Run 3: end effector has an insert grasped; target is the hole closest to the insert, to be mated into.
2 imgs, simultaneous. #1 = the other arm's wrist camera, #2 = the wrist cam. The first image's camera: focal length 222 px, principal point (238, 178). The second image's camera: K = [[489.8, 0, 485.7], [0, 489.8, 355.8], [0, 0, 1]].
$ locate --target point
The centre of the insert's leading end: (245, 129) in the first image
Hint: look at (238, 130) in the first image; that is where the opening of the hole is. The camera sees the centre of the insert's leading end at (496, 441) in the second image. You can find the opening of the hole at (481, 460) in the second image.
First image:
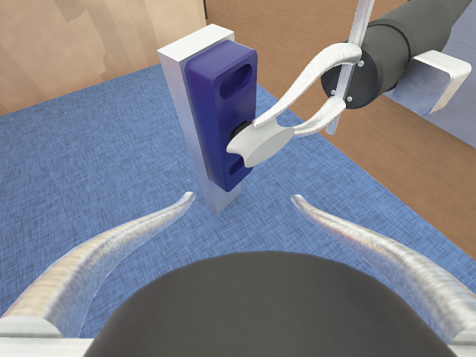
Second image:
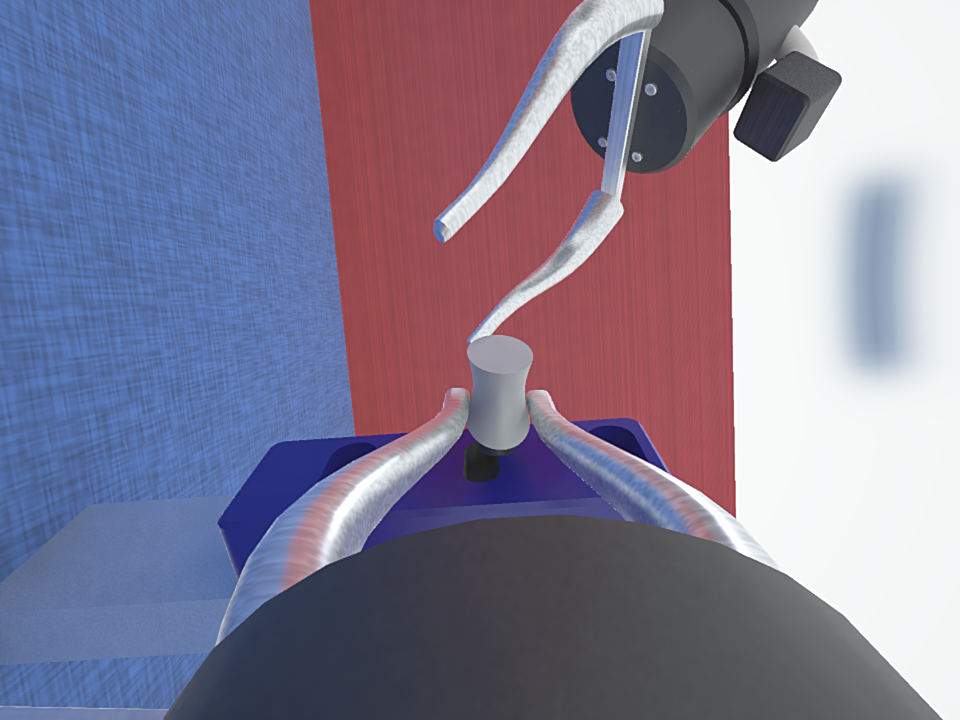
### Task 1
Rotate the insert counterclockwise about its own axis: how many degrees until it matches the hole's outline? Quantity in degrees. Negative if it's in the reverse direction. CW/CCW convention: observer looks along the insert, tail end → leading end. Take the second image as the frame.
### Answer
0

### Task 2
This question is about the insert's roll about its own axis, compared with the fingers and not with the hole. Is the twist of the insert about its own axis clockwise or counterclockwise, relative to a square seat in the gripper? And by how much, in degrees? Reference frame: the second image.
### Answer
0 degrees

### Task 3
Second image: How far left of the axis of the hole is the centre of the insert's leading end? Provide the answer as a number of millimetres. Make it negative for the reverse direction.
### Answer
-5

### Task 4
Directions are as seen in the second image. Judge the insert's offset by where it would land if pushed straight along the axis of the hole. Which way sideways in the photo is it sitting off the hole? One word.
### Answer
right

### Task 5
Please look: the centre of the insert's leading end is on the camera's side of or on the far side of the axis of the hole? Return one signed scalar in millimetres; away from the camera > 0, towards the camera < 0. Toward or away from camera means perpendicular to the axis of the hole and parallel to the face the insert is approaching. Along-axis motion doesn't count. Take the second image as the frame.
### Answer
0

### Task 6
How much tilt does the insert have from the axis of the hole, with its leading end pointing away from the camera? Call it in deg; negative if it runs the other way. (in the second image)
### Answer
-8

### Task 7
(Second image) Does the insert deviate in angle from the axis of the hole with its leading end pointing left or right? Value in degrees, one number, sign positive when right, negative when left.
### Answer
-6

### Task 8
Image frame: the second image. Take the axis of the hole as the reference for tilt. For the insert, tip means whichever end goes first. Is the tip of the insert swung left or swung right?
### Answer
It's swung left.

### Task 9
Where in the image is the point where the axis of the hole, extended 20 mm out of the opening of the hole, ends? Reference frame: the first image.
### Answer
(257, 141)

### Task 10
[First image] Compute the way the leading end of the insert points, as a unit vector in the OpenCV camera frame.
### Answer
[-0.63, -0.56, 0.54]

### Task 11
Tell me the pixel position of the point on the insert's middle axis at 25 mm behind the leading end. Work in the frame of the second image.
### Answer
(499, 366)

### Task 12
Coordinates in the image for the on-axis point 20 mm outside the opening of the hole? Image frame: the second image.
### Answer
(476, 406)

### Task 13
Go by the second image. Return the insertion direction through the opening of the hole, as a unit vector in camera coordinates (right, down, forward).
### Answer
[0.07, 0.92, 0.38]

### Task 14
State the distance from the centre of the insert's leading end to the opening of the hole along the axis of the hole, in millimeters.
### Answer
7 mm

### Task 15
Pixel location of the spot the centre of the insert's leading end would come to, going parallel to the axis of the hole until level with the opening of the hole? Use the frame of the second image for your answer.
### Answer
(498, 459)

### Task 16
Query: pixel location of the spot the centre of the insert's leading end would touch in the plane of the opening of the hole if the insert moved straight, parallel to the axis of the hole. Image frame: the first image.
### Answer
(238, 125)

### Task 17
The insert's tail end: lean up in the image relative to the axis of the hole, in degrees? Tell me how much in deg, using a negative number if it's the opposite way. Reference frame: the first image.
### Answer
-3

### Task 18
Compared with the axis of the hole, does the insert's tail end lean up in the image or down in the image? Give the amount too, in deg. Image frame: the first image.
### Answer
Down, 3 degrees
